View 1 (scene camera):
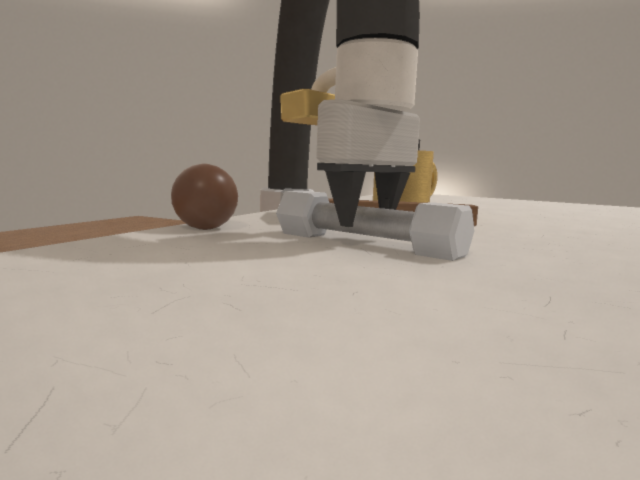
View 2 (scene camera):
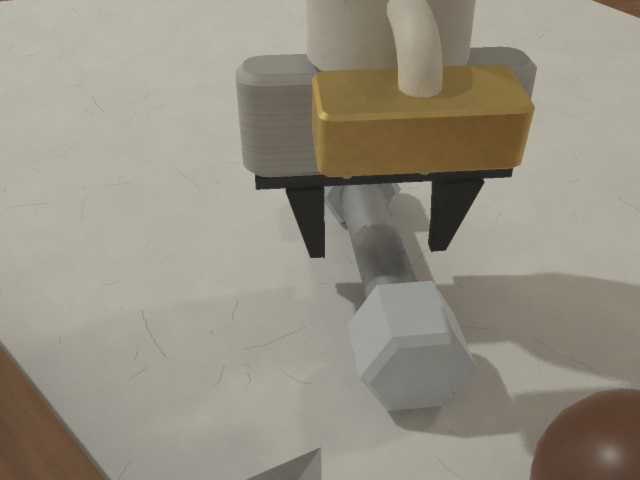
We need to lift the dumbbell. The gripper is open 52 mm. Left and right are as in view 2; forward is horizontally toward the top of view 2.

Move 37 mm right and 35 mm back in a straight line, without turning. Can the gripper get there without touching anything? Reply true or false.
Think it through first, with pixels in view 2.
Path of the gripper's tip: (377, 250) to (464, 295)
Height above the table: 17 mm to 17 mm
After 22 mm, a finger hits the dumbbell at (357, 263).
Answer: false
